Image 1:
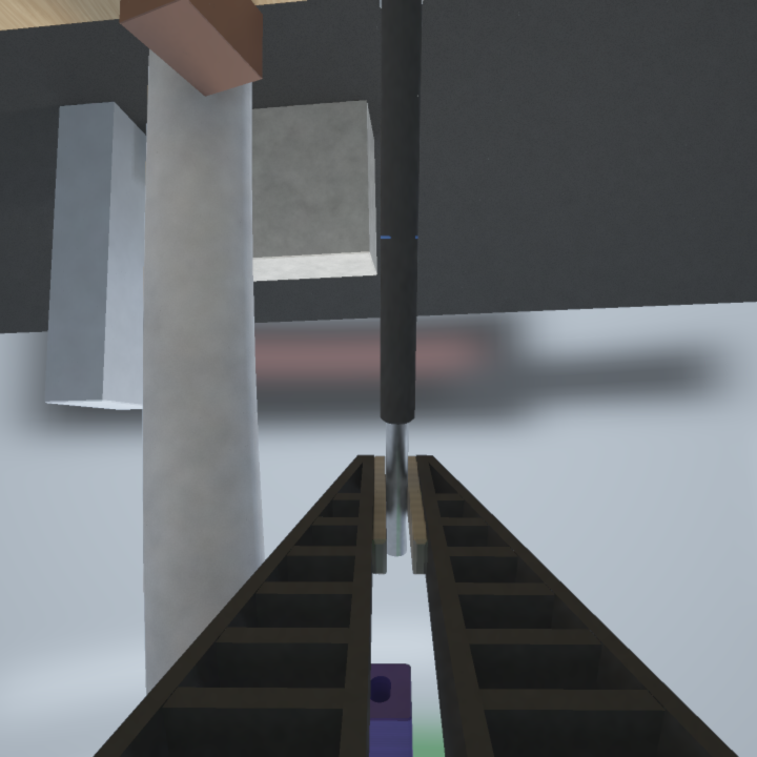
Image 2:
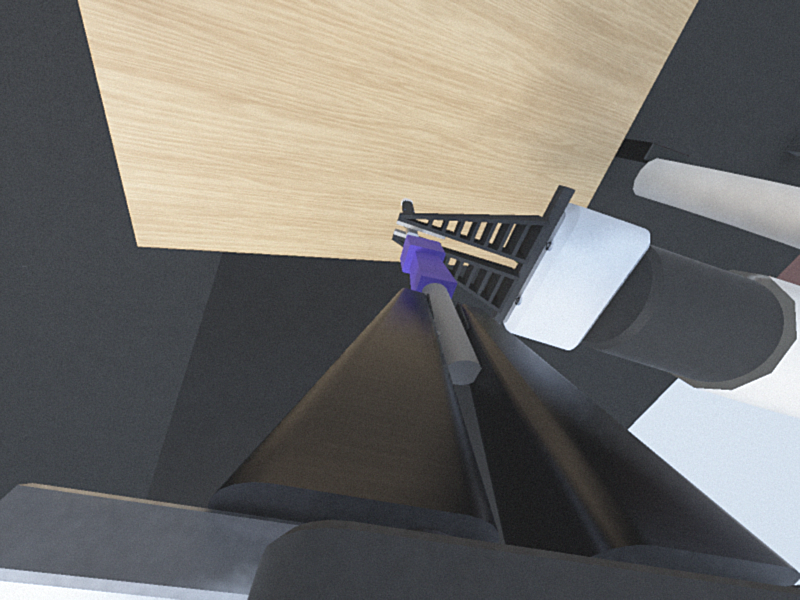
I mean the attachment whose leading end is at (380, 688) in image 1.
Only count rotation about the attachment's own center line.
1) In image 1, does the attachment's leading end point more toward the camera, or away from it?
Toward
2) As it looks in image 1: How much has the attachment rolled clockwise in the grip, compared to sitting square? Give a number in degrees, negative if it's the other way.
2
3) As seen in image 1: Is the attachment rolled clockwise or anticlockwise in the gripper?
Clockwise
